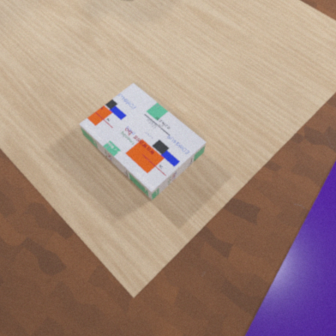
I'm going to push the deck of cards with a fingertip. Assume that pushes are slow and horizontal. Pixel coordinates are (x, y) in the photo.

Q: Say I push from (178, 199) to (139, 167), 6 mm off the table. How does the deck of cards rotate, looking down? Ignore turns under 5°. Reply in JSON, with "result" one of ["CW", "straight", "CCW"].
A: {"result": "CW"}
